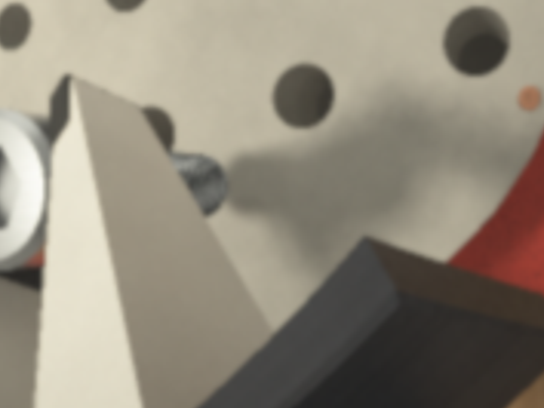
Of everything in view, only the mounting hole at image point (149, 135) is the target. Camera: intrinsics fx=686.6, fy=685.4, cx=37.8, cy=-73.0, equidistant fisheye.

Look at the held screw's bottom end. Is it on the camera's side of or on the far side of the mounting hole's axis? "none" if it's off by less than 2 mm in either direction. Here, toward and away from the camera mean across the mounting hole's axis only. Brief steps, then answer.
Tip at (198, 186), mounting hole at (149, 135)
Gap along the axis ≈ 19.8 mm
Pushed straight in, it lands at (226, 185)
Its miss has a component of 79.7 px towards the camera
Scale that way ≈ 2.75 px/mm
Offset = 79.7 / 2.75 = 29.0 mm
Answer: camera's side
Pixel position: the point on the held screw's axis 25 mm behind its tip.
(156, 188)
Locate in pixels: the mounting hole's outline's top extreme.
(150, 105)
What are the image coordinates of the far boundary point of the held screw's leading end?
(171, 185)
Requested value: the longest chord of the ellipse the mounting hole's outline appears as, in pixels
59
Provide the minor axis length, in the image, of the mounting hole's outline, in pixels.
52
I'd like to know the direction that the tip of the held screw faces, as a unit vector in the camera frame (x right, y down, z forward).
[0.63, 0.30, 0.72]
